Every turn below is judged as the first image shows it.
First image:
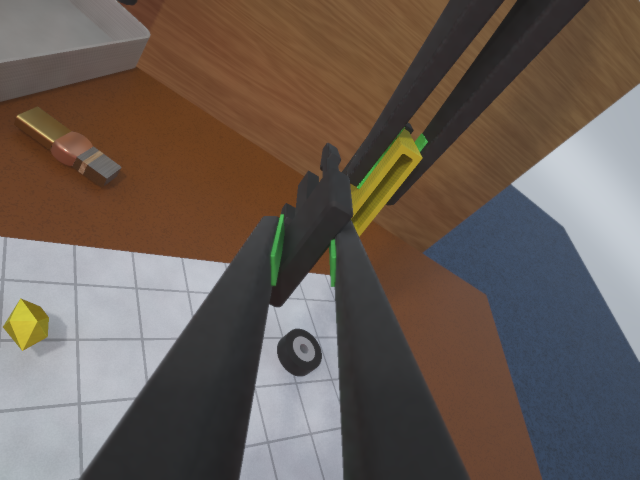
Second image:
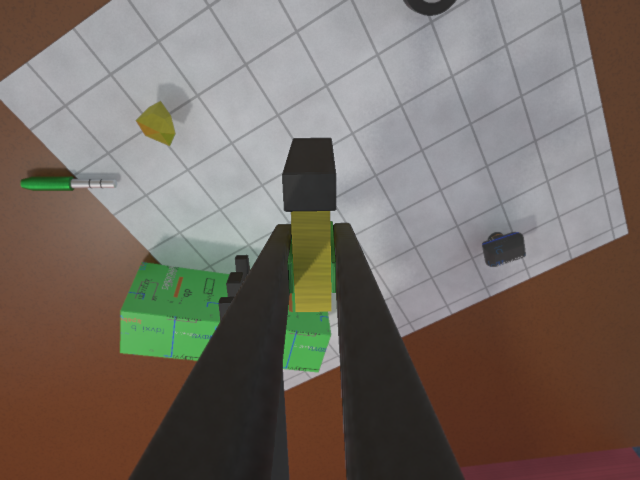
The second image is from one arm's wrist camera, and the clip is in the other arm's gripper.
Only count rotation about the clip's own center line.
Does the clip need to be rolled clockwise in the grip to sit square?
No
